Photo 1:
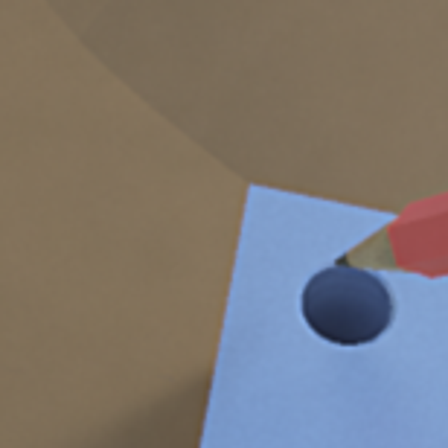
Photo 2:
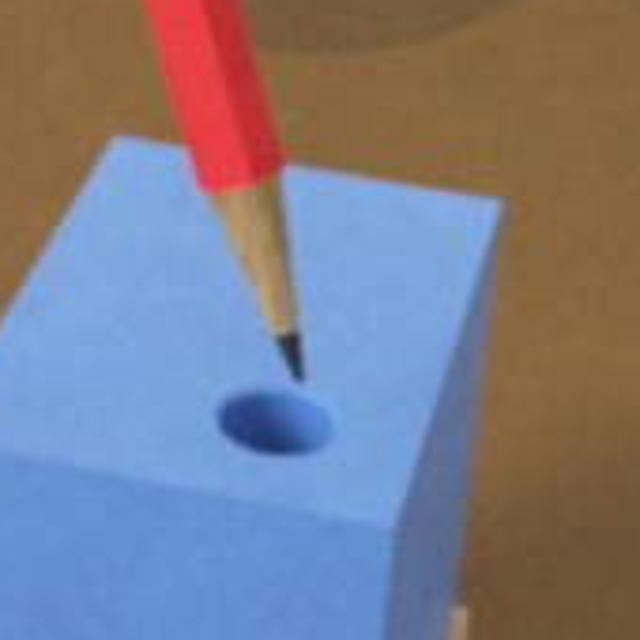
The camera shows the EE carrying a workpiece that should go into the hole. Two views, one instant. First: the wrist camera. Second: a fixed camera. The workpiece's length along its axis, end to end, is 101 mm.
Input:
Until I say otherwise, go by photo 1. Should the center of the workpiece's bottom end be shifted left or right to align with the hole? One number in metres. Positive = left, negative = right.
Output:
-0.0023
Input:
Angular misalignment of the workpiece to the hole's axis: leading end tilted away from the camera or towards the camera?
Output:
Away
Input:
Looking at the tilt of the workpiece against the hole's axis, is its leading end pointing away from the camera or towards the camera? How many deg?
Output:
11° away
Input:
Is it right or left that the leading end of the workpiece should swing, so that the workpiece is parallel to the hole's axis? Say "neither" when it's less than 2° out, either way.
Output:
Right
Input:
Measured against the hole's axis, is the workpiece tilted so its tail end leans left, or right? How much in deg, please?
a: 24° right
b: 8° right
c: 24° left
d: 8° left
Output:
a
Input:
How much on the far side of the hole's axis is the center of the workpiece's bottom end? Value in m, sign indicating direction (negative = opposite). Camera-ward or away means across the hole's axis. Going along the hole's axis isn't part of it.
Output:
0.0022
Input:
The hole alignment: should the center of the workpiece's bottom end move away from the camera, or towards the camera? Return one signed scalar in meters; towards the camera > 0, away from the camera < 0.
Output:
0.0022
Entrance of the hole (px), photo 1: (347, 303)
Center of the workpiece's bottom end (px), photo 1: (337, 262)
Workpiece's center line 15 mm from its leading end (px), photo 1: (399, 246)
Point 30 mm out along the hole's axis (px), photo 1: (378, 191)
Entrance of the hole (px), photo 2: (279, 420)
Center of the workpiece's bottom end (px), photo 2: (300, 381)
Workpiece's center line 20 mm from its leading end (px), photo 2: (241, 176)
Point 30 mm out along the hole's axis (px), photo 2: (302, 138)
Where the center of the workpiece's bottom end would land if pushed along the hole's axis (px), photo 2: (295, 437)
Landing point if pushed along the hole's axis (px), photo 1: (332, 283)
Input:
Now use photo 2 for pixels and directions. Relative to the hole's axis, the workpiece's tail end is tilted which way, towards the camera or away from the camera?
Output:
Away
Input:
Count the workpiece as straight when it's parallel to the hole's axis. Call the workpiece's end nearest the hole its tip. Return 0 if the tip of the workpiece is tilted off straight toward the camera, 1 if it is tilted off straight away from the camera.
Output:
0
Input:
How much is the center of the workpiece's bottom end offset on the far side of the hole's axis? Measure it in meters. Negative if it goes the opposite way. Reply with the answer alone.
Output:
-0.0027
